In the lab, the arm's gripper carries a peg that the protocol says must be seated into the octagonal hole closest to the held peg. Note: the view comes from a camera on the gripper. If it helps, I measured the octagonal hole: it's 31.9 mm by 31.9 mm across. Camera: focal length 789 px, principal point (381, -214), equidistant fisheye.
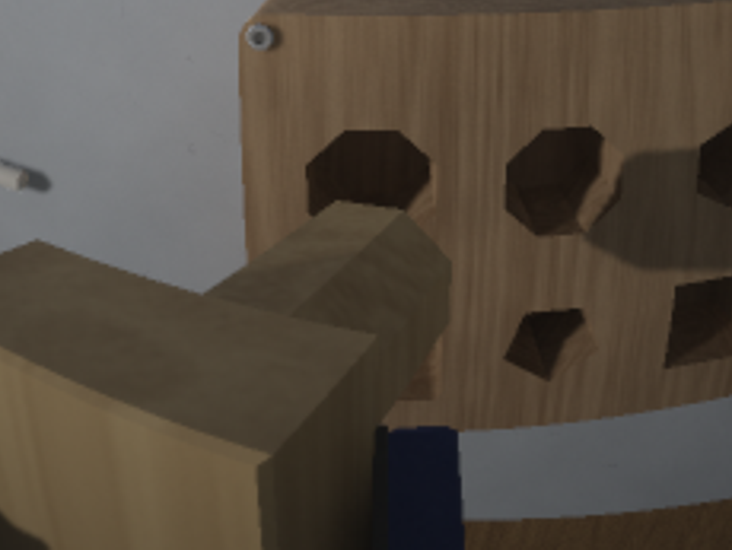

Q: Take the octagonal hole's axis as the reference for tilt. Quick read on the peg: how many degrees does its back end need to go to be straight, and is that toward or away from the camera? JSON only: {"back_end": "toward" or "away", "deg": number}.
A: {"back_end": "away", "deg": 3}

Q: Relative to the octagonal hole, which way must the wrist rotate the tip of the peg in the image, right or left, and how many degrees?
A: Left, 21 degrees

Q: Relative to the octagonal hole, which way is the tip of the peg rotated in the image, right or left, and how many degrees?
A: Right, 21 degrees

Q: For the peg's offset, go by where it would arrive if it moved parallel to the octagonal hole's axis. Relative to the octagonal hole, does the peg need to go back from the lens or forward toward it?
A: Back from the lens, 1.4 mm.

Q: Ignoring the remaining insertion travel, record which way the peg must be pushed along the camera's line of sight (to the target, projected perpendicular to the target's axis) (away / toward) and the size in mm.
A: Away, 1.4 mm

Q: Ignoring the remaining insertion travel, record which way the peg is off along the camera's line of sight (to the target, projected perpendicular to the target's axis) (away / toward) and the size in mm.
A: Toward, 1.4 mm
